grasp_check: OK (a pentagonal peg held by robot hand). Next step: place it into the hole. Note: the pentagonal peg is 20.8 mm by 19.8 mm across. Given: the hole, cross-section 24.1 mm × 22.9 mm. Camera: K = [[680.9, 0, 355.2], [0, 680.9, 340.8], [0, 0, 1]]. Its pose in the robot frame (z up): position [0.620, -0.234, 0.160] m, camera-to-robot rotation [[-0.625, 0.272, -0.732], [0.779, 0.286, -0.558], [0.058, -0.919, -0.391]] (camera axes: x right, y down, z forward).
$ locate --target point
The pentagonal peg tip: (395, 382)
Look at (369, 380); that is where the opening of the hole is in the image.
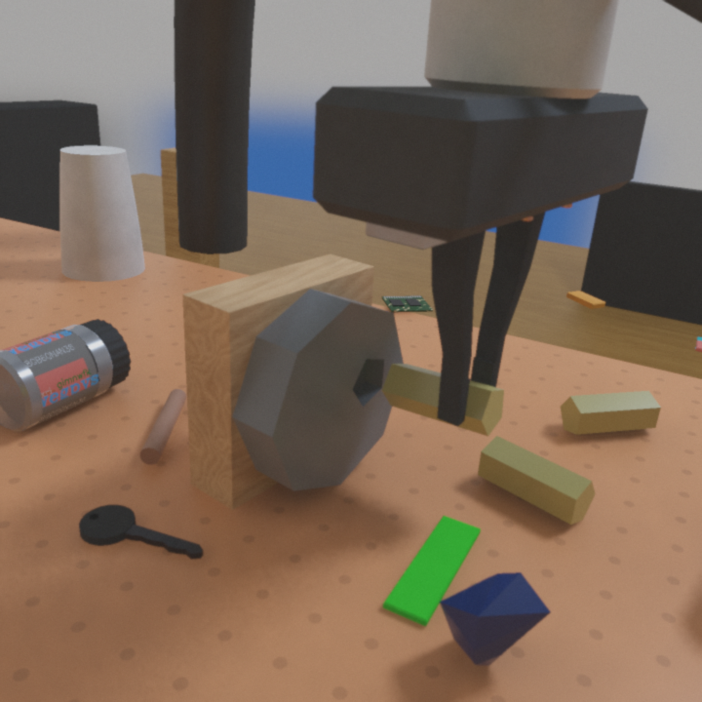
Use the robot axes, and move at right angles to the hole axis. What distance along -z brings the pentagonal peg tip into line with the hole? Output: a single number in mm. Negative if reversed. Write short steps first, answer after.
Move toward the bottom of the picture ≈ 3.5 mm, along [0.51, 0.00, -0.86]
Move to the far side ≈ -6.9 mm, along [-0.86, 0.00, -0.51]
z: 3.5 × -0.86 + -6.9 × -0.51 = 0.5 mm
Answer: -0.5
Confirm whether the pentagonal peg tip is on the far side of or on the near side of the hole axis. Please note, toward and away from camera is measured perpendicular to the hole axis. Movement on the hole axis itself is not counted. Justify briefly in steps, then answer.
Leading end at (395, 382), hole at (369, 380)
Gap along the axis ≈ 8.9 mm
Pushed straight in, it lands at (379, 376)
Its miss has a component of 7.8 px to the far side
Scale that way ≈ 1.14 px/mm
Offset = 7.8 / 1.14 = 6.8 mm
Answer: far side
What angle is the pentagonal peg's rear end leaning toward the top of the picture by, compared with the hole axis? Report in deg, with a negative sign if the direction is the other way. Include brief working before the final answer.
Leading end at (395, 382)
30 mm back along its center line: (453, 399)
If it were straight, that would be at (452, 404)
The difference has a component of 5.7 px toward the top of the picture
At about 2.32 px/mm, that's 5.7 / 2.32 = 2.5 mm
Its rear end leans asin(2.5 / 30) = 5° that way, so its leading end points toward the bottom of the picture
Answer: 5
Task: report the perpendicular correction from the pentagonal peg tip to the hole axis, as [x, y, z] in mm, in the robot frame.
[7.7, 0.0, 0.6]
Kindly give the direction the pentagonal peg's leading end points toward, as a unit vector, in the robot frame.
[0.03, -1.00, -0.08]
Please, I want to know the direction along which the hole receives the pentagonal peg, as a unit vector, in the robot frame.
[0.00, -1.00, 0.00]
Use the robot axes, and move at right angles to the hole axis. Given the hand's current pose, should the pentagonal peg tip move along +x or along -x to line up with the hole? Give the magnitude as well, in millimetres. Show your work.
Move toward the bottom of the picture ≈ 3.5 mm, along [0.51, 0.00, -0.86]
Move to the far side ≈ -6.9 mm, along [-0.86, 0.00, -0.51]
x: 3.5 × 0.51 + -6.9 × -0.86 = 7.7 mm
Answer: +x, 7.7 mm
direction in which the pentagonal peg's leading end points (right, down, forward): [-0.80, -0.21, 0.56]
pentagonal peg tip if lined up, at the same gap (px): (385, 386)
